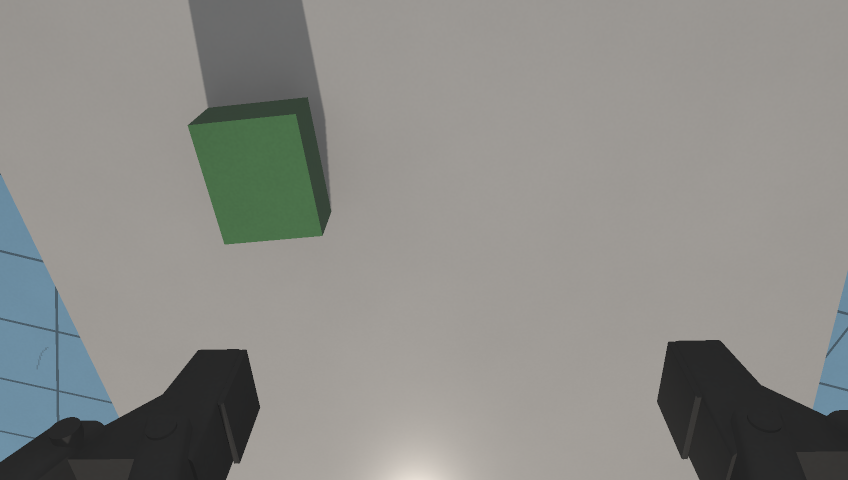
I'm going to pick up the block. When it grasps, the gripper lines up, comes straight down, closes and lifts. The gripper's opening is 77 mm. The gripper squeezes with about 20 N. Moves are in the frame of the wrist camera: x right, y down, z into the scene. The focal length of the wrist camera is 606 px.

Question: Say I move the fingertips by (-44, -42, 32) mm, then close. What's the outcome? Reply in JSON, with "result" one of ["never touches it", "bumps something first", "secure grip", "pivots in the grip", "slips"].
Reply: {"result": "secure grip"}
